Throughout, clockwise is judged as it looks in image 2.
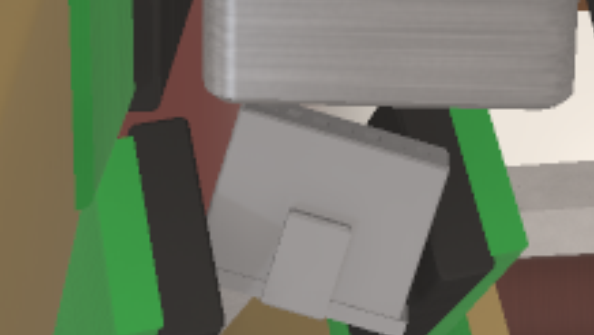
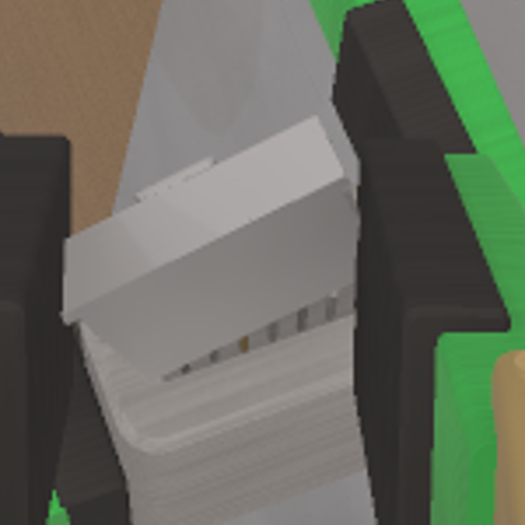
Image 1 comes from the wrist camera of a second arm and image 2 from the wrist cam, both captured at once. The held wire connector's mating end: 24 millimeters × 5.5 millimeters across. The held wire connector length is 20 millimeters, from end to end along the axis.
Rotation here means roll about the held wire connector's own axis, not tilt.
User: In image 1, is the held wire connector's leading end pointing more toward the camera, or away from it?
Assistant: toward
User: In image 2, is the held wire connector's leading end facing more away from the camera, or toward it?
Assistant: away
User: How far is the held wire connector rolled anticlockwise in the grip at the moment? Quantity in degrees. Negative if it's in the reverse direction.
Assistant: 22
